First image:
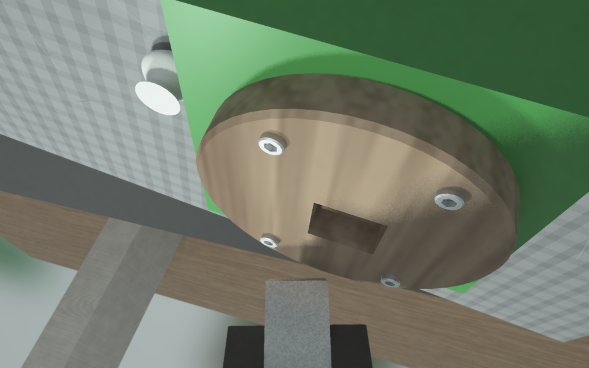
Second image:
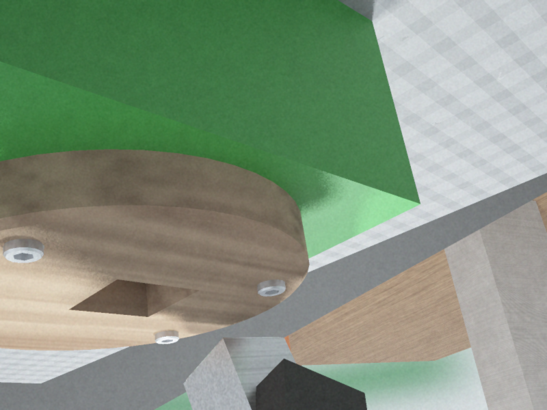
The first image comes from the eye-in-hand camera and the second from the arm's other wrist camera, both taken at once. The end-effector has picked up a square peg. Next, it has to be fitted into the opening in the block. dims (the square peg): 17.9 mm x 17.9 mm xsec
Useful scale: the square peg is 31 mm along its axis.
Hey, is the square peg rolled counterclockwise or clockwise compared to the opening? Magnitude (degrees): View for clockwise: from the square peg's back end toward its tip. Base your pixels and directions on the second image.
counterclockwise, 3°

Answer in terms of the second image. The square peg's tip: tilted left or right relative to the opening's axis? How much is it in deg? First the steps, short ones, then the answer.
Tip at [232, 357]
10 mm back along its center line: [248, 395]
If it were straight, that would be at [238, 401]
The difference has a component of 10.2 px right
At about 4.46 px/mm, that's 10.2 / 4.46 = 2.3 mm
Its back end leans asin(2.3 / 10) = 13° that way, so its tip points left
Final answer: left, 13°

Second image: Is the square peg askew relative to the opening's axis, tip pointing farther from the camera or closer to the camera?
farther

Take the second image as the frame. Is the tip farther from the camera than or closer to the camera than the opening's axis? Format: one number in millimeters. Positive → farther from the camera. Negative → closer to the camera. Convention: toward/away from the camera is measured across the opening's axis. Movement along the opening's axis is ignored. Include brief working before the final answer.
The second image: tip at [232, 357], opening at [134, 300]
The first image: tip at [296, 285], opening at [344, 230]
Let g be the gap along the axis, d the offset away from the second image's camera, and s the offset to the right in the second image
s ≈ 19.7 mm
In the second image it looks 15.0 mm out along the axis: 0.95 g + 0.31 d - 0.02 s = 15.0
In the first image it looks -9.0 mm across the axis (right is positive): -0.81 d + 0.59 s = -9.0
Solving: g = 7.9 mm, d = 25.5 mm
Final answer: 25.5
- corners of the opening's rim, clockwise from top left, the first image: [313, 202], [388, 226], [372, 254], [307, 233]
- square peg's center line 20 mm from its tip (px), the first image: [297, 354]
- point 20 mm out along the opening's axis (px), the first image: [322, 303]
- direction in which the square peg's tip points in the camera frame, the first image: [-0.01, -0.89, 0.45]
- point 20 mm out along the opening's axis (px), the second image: [139, 403]
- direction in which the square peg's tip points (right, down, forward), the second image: [-0.38, -0.73, 0.57]
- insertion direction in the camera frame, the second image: [-0.14, -0.90, 0.42]
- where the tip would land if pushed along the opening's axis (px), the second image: [229, 323]
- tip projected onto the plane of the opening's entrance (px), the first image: [304, 262]
